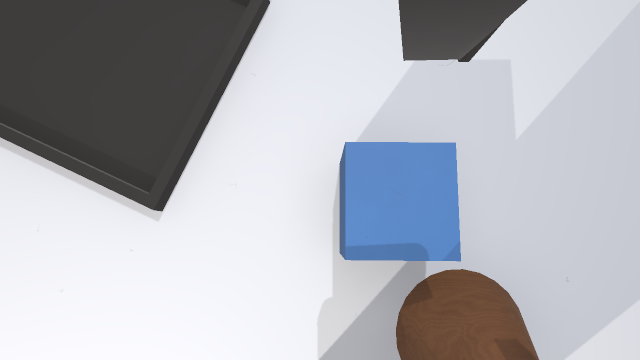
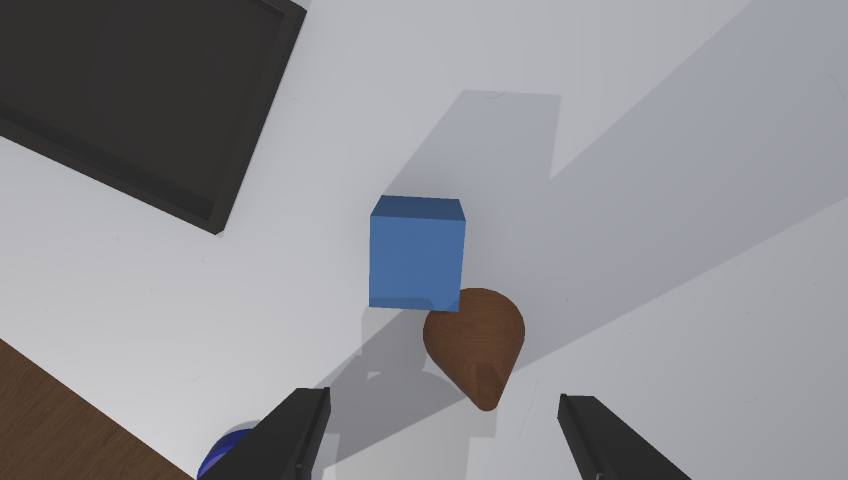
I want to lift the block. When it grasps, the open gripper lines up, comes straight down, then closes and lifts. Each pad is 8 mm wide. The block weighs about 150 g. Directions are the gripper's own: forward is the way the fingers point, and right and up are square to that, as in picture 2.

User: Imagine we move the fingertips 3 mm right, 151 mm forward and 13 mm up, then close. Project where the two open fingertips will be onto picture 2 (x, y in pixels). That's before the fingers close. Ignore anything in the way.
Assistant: (391, 214) and (491, 217)

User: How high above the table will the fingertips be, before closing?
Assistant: 36 mm

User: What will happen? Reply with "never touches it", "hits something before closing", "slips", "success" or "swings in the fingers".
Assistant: hits something before closing

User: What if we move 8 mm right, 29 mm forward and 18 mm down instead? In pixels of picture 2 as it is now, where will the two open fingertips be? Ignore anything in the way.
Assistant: (373, 388) and (549, 393)

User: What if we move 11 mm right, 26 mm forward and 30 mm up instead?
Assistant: (381, 261) and (581, 266)
